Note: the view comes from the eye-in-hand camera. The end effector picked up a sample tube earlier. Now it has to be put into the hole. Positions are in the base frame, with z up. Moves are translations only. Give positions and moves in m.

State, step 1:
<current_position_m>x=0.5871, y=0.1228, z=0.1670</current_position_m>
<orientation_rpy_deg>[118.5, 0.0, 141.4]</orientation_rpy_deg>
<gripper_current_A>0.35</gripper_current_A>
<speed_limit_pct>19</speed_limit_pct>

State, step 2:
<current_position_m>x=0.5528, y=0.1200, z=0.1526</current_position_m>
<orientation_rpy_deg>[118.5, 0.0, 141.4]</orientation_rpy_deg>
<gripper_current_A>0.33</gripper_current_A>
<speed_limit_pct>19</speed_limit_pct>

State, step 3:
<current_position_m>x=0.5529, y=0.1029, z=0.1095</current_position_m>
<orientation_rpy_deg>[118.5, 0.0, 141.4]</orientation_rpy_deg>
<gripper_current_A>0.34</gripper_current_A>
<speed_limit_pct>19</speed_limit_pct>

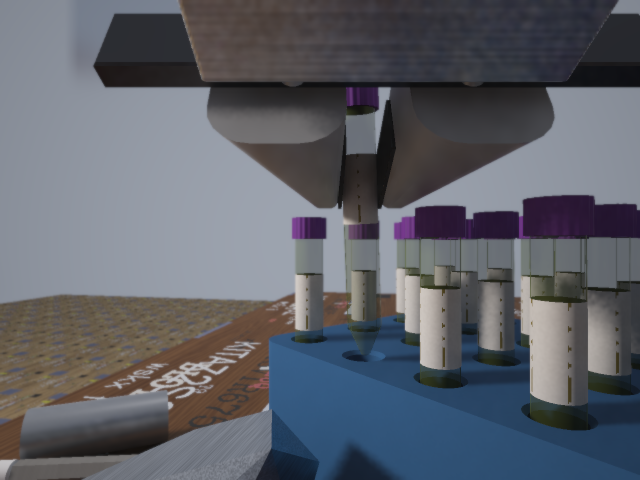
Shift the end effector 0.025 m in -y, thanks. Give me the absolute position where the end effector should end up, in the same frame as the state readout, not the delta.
x=0.5529, y=0.0779, z=0.1095
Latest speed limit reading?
19%
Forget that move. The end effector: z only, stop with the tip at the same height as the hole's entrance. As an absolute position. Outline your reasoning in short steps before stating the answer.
Now at x=0.5529, y=0.1029, z=0.1095
Move by x=0.0000, y=0.0000, z=-0.0017
x: 0.5529 + 0.0000 = 0.5529
y: 0.1029 + 0.0000 = 0.1029
z: 0.1095 - 0.0017 = 0.1078
So: x=0.5529, y=0.1029, z=0.1078
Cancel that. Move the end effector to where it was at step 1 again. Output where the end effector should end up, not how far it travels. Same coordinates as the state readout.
x=0.5871, y=0.1228, z=0.1670
